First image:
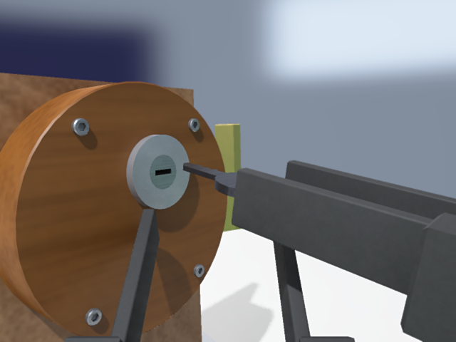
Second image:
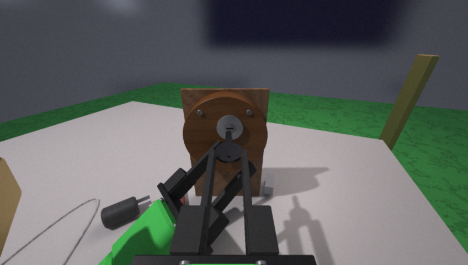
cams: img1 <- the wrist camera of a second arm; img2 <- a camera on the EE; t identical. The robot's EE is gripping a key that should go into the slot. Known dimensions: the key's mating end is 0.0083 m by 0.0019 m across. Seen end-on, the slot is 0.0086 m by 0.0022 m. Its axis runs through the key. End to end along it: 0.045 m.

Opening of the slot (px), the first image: (163, 171)
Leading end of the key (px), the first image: (185, 165)
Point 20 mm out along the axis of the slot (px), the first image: (198, 174)
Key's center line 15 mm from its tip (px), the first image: (213, 173)
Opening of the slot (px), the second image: (229, 128)
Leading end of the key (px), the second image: (229, 131)
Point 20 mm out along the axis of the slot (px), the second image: (229, 136)
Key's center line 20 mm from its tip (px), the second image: (229, 143)
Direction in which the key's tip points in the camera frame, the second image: [0.00, -0.61, 0.80]
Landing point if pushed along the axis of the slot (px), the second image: (229, 125)
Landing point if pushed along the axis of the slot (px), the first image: (162, 163)
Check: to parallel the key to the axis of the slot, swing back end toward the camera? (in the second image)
Yes
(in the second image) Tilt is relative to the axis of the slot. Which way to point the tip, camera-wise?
Away from the camera.
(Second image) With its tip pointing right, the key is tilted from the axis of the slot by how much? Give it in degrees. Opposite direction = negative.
0.0
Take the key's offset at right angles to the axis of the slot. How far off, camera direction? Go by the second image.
3.4 mm too close to the camera.
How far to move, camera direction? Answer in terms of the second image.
3.4 mm away from the camera.
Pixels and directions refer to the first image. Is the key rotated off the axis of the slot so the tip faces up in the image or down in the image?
Up
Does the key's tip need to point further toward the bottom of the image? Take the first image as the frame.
Yes
